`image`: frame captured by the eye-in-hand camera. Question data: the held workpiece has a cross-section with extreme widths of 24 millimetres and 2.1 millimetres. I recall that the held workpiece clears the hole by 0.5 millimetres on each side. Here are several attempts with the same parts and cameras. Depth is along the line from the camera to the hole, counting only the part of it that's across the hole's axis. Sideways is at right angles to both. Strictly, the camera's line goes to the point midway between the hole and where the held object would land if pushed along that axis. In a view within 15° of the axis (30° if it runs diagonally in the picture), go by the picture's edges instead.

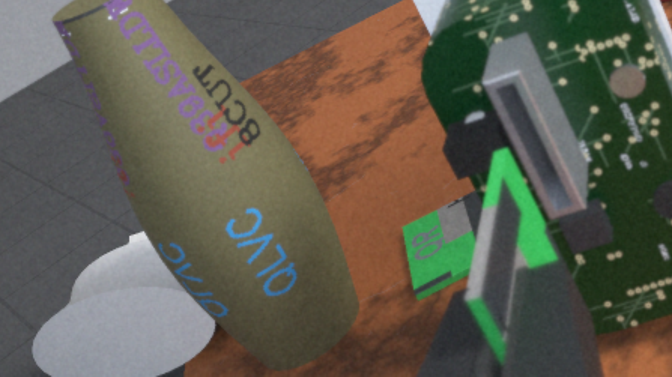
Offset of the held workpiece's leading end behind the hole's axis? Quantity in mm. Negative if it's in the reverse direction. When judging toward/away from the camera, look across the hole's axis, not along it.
2
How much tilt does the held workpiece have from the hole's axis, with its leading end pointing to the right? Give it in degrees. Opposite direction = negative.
0
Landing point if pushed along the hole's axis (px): (539, 158)

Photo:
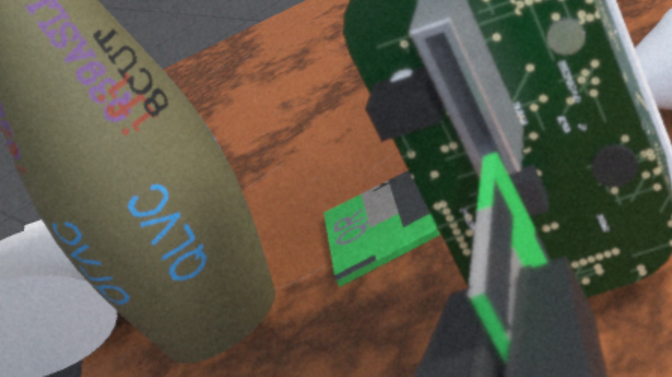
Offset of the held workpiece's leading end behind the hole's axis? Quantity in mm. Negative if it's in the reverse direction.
14
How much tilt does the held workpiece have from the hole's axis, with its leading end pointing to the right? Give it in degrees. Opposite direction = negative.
0
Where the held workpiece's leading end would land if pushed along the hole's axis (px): (523, 189)

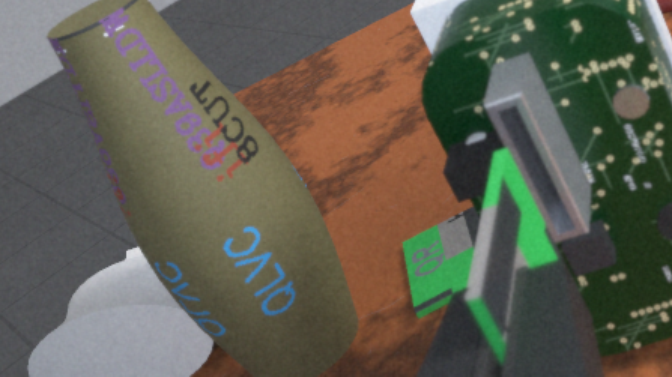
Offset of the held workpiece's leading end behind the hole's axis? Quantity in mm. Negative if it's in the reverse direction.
0
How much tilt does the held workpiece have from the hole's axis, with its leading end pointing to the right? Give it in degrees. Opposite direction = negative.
0
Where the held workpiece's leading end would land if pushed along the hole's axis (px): (537, 171)

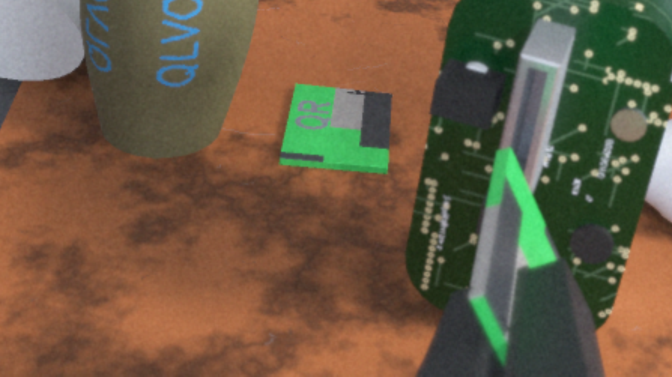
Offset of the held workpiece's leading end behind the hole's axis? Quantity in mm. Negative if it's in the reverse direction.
4
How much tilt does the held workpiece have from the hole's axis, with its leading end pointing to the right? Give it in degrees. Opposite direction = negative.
-8
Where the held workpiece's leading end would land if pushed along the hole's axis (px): (548, 170)

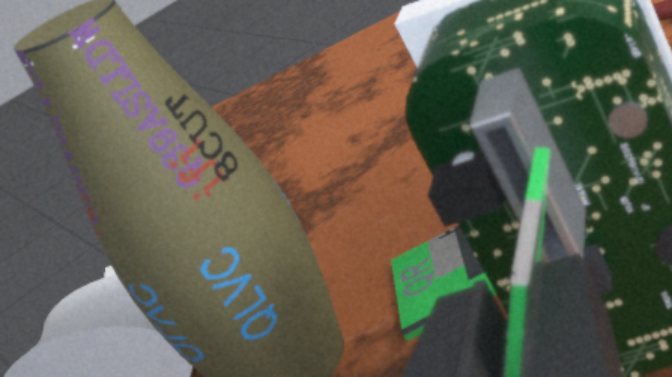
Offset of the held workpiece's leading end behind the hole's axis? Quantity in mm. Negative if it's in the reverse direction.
3
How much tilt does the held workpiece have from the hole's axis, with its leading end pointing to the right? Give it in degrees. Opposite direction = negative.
1
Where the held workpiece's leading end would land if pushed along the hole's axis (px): (537, 213)

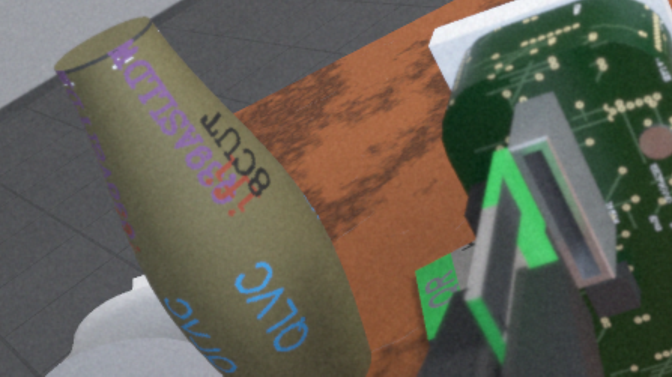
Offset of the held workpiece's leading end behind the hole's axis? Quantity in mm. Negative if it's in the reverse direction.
-3
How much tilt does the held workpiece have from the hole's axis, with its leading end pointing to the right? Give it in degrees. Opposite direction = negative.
0
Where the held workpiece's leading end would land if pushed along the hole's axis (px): (534, 198)
